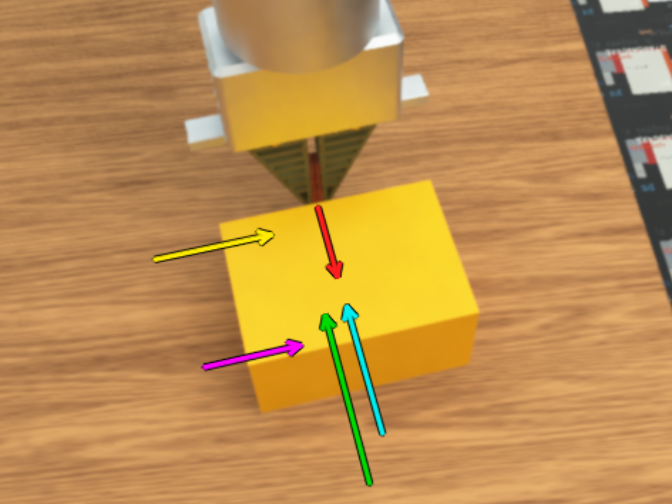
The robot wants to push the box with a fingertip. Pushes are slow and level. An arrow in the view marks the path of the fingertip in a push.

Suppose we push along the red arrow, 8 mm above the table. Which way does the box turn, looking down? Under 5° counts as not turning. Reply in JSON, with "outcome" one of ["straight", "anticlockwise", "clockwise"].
{"outcome": "straight"}
